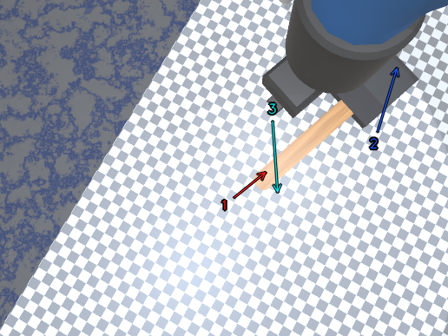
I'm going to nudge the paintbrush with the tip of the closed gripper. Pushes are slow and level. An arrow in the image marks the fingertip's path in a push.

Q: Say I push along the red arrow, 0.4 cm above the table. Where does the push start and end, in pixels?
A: From (234, 197) to (265, 172)

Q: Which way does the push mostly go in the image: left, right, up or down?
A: right

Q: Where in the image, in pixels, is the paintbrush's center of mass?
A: (345, 108)

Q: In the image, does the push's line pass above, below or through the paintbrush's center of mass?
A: Through it

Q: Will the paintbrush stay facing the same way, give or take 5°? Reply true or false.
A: true
